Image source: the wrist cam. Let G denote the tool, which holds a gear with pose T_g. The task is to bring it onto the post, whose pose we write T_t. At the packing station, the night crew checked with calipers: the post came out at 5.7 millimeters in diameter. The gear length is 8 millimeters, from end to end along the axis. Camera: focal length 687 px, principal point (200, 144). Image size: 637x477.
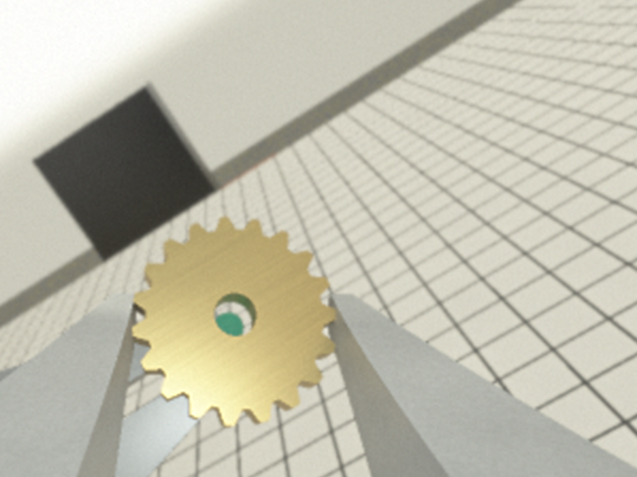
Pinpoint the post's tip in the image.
(228, 327)
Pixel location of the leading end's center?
(231, 322)
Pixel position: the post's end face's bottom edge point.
(228, 343)
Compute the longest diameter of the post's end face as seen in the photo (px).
32 px
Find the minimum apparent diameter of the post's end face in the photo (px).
31 px
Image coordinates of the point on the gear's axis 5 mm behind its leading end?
(233, 317)
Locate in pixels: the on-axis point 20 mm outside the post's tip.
(235, 311)
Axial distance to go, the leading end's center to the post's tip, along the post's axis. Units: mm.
Unclear from nearly end-on: about 0 to 10 mm. A side view would settle it.
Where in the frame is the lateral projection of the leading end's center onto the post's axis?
(229, 324)
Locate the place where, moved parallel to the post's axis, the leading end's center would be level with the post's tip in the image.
(229, 325)
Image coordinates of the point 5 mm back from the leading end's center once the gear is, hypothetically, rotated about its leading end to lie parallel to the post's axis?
(232, 318)
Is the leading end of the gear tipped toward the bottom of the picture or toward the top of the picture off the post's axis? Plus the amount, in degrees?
Down, 3.1 degrees
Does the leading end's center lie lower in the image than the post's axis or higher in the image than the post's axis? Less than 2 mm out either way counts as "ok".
ok
